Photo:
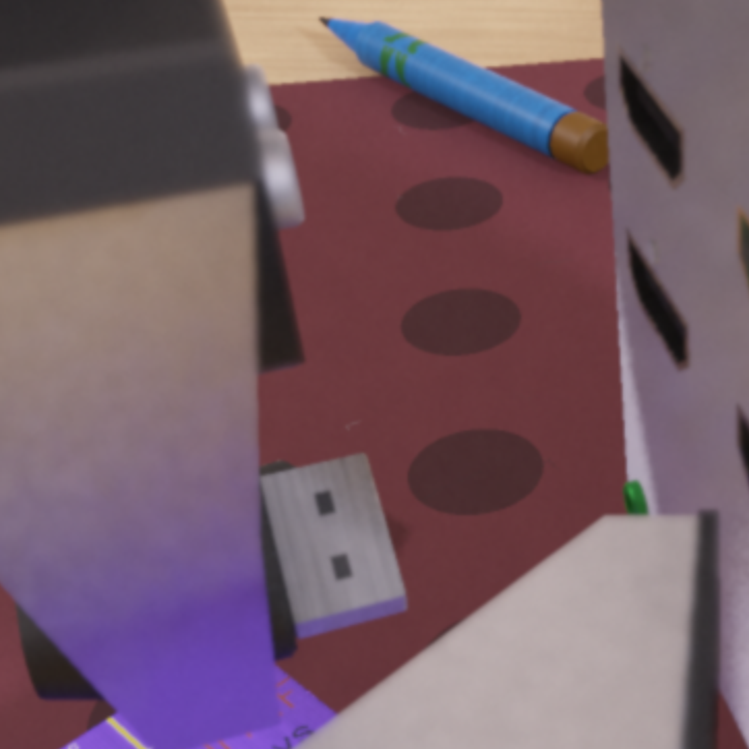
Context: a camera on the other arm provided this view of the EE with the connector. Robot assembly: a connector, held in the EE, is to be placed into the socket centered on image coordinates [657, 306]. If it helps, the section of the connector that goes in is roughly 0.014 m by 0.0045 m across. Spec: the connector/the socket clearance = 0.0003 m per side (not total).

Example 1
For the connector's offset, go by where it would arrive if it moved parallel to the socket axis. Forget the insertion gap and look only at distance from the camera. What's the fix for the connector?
Move it toward the camera.
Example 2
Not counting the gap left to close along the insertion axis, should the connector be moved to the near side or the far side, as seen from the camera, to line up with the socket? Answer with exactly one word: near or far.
near
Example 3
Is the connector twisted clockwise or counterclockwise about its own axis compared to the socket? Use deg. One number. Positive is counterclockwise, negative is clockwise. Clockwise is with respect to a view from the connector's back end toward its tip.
-20
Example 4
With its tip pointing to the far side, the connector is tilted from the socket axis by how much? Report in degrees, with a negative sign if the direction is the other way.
0
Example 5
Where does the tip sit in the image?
x=387, y=535
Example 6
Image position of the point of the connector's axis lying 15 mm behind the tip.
x=201, y=581
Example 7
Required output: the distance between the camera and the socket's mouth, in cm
13.2 cm
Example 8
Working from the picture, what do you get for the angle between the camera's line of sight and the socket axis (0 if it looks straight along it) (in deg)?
76
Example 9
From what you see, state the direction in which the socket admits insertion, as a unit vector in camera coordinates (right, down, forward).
[0.93, -0.22, 0.30]
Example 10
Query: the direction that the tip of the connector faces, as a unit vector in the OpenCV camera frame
[0.93, -0.23, 0.30]
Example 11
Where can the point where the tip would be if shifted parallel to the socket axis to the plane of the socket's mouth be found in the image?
x=674, y=465
